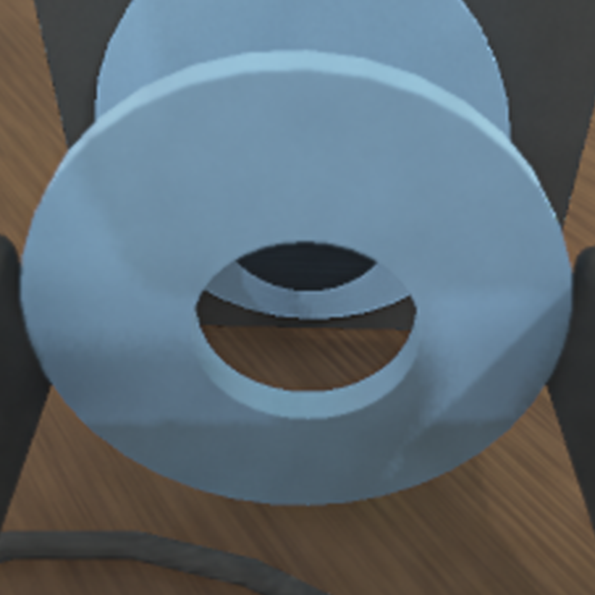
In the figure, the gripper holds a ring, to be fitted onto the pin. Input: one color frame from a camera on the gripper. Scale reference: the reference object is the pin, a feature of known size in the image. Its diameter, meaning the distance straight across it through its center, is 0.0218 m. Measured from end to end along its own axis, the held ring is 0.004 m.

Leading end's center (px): (307, 313)
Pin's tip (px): (305, 216)
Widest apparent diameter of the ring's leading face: 528 px
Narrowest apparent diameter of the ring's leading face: 426 px
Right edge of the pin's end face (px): (396, 222)
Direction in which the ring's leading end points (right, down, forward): [-0.09, -0.69, 0.72]
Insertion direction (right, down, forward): [-0.06, -0.69, 0.72]
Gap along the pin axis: 16.4 mm
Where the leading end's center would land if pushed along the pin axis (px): (310, 229)
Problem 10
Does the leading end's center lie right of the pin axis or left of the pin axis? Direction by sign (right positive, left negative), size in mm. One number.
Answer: 0.7
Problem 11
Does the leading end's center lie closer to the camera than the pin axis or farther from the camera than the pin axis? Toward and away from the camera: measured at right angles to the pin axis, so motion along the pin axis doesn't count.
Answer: Farther
